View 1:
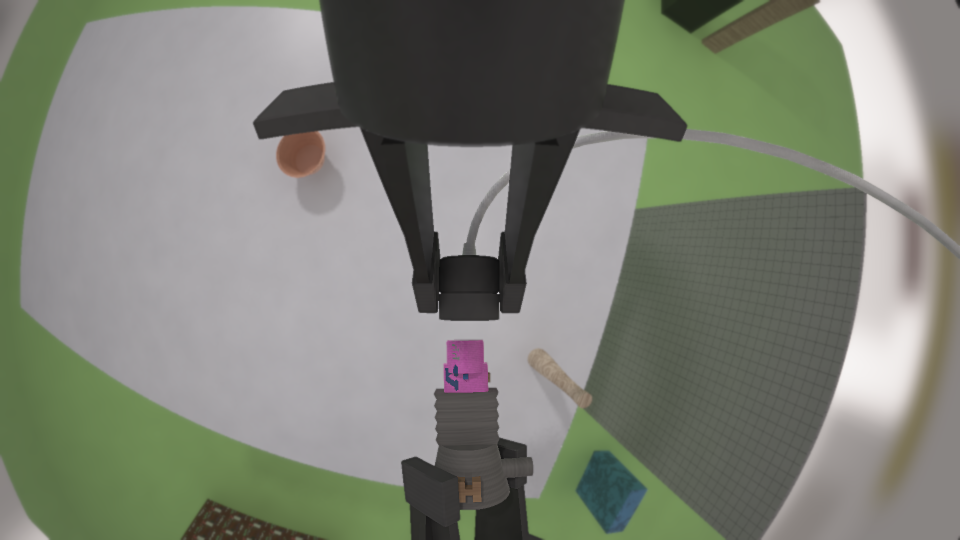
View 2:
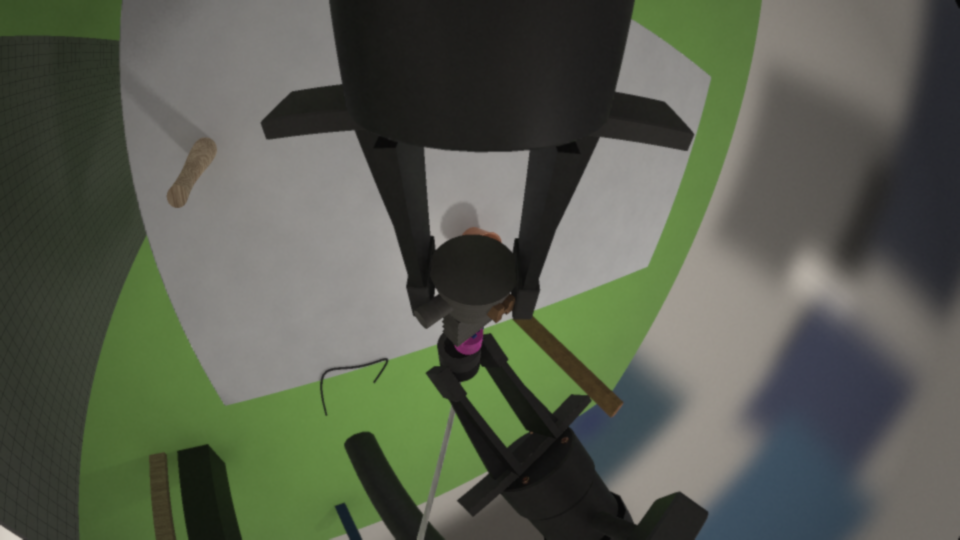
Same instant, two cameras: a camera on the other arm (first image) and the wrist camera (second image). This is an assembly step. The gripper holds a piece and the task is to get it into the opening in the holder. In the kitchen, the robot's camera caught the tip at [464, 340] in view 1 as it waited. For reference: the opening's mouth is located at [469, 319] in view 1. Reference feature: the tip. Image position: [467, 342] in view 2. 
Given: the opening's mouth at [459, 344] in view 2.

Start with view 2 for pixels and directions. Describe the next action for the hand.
Tilt the piece's back end 4.5° farther from the camera, pivoting on its tip. Move the piece 5 mm left and 3 mm farther from the camera. Then push it straight in.
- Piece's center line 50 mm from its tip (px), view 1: [468, 463]
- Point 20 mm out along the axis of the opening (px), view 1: [469, 368]
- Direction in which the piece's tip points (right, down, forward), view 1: [-0.03, -0.99, 0.15]
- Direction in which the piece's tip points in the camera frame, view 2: [-0.06, 0.60, 0.80]
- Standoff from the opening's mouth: 8 mm
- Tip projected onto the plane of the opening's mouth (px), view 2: [467, 349]
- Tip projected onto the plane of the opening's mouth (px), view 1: [464, 320]
